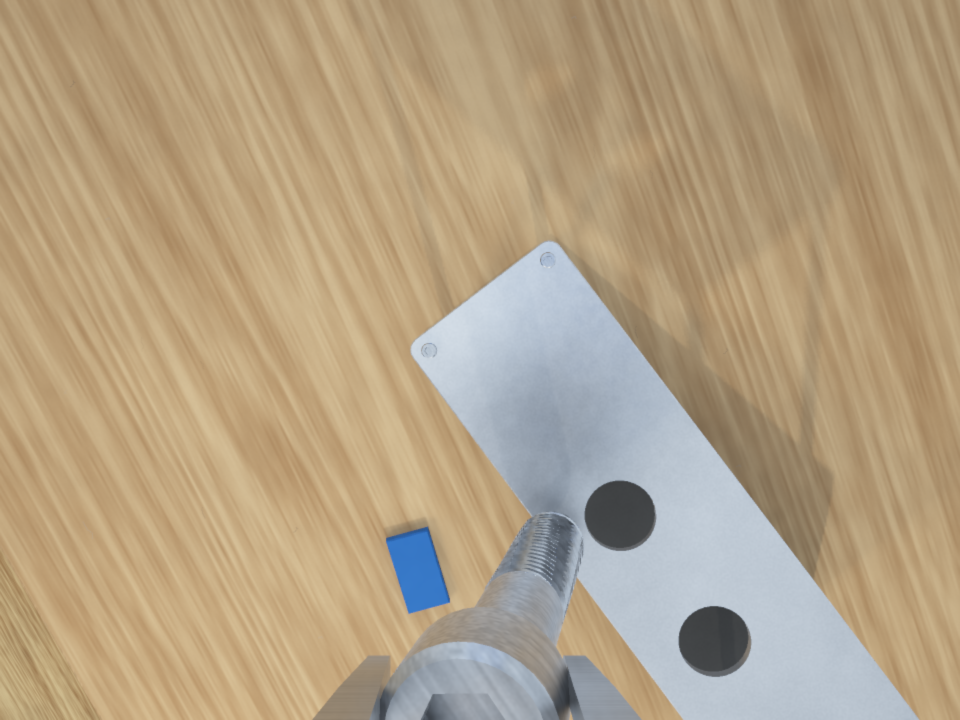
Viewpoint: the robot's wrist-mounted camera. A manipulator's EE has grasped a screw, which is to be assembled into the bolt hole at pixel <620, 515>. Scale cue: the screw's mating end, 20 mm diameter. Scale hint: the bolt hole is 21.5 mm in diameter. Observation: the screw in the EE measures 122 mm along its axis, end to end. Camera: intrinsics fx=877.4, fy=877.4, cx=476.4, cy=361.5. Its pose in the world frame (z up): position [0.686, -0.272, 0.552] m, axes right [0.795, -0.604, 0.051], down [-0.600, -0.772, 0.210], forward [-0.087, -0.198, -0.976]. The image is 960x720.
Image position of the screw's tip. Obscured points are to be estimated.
(551, 543)
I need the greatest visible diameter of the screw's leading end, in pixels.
62
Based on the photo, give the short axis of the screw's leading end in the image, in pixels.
59
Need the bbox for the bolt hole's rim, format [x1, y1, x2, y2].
[584, 480, 656, 551]
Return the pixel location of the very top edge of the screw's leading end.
(551, 512)
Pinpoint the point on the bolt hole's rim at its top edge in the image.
(620, 480)
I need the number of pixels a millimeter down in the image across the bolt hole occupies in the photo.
3.3
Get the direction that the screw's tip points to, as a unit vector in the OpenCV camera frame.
[0.20, -0.06, 0.98]
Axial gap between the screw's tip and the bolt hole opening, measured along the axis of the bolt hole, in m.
Can't tell exactly when looking along the axis: about 0.000 to 0.029 m. A look from the side would settle it.
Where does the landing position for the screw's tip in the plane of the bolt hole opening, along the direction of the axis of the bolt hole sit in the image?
(551, 538)
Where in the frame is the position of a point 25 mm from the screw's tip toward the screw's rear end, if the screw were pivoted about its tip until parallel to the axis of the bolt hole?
(551, 564)
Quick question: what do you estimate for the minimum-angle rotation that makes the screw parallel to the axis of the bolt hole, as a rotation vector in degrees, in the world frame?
[2, 6, -1]
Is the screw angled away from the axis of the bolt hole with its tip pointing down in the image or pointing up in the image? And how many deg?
2° up
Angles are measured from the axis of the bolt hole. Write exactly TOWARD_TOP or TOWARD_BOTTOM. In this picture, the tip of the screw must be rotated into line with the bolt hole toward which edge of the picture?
TOWARD_BOTTOM
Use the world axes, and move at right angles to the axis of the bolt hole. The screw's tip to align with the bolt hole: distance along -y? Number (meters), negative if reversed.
+0.007
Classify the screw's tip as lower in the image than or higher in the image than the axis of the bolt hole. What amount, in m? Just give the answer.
0.007 m lower
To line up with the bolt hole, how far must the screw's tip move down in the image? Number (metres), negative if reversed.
-0.007
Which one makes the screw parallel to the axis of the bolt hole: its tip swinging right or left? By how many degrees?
6° left
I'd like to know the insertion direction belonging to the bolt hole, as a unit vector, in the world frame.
[0.00, -0.23, -0.97]
